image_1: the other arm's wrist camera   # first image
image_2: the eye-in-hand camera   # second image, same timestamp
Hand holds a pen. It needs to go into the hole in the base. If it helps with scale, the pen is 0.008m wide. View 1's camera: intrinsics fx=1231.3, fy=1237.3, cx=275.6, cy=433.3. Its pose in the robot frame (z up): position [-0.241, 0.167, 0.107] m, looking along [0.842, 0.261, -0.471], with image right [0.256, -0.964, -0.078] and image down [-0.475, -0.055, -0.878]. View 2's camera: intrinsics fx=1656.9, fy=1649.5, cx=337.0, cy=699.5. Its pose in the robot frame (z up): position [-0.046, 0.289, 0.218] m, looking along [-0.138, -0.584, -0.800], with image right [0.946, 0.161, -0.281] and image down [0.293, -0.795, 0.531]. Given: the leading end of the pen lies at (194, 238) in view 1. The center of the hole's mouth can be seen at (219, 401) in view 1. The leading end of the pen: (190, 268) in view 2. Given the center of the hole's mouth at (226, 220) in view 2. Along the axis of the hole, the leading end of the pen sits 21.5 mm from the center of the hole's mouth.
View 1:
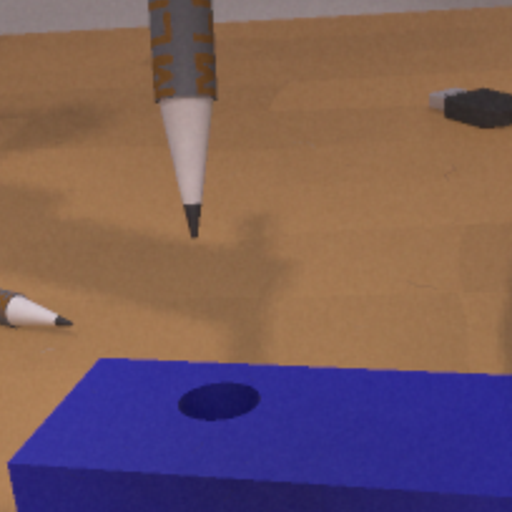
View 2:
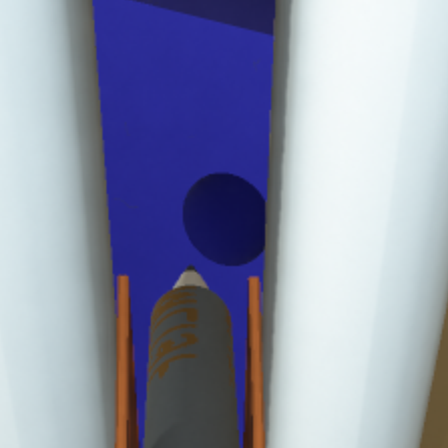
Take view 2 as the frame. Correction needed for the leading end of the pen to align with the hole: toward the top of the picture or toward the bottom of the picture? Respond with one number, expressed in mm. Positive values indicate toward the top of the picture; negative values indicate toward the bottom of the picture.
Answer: -2
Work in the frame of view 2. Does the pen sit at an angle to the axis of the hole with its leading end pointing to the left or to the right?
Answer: Left
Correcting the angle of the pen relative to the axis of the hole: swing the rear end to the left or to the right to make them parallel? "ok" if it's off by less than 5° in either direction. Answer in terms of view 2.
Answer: Left
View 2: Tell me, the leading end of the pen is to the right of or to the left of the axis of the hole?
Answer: Right
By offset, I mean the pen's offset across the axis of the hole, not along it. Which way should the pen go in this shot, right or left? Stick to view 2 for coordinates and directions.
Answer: It should go left.
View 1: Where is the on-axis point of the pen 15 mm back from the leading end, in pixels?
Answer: (187, 118)
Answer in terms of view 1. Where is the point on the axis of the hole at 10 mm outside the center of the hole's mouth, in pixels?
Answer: (211, 332)
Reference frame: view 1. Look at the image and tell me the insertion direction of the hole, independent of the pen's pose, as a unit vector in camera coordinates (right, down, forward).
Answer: [0.08, 0.88, 0.47]
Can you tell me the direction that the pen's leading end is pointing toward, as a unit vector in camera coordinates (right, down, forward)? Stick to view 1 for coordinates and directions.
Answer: [0.05, 0.99, 0.13]
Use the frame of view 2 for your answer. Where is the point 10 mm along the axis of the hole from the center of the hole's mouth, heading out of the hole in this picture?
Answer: (197, 246)
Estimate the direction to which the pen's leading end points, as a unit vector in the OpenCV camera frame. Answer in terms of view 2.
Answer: [-0.08, -0.54, 0.84]
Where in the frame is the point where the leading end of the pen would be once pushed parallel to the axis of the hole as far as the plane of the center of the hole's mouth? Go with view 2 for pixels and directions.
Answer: (255, 210)
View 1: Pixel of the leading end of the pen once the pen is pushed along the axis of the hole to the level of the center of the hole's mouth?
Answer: (211, 389)
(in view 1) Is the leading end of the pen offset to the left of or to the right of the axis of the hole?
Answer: Left
